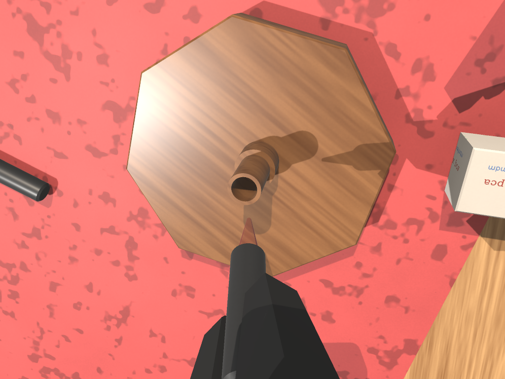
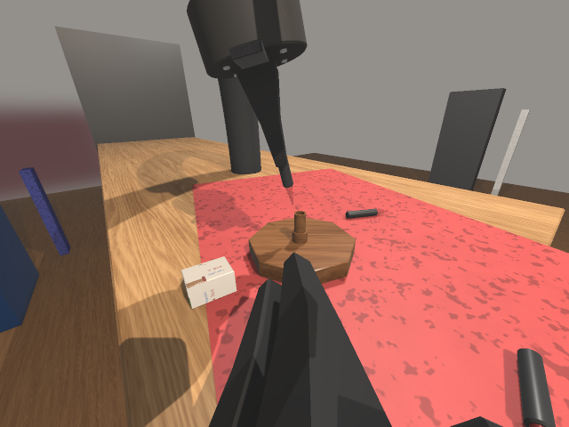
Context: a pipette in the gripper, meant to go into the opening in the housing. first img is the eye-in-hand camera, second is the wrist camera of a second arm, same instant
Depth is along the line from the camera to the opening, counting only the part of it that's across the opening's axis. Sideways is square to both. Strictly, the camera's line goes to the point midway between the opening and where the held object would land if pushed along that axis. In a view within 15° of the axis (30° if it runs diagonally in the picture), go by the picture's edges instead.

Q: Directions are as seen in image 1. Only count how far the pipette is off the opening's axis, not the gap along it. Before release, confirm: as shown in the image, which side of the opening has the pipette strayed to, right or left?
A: Right
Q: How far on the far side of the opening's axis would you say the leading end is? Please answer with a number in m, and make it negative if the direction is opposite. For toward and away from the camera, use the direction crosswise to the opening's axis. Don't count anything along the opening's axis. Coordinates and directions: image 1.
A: 0.0051
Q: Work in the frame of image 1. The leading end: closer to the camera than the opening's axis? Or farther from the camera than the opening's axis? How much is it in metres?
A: 0.0051 m farther
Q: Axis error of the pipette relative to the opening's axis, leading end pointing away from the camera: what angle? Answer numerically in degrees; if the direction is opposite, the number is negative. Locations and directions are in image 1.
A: -3
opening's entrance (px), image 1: [244, 189]
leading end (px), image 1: [249, 219]
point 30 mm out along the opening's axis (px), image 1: [222, 230]
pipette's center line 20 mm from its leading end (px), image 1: [248, 258]
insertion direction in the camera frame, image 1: [0.19, -0.38, 0.90]
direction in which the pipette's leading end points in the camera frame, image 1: [0.01, -0.51, 0.86]
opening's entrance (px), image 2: [300, 213]
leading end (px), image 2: [293, 203]
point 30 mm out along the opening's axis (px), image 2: [300, 183]
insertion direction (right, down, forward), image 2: [0.02, 0.92, 0.40]
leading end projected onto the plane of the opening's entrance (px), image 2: [293, 211]
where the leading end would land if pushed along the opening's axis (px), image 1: [253, 208]
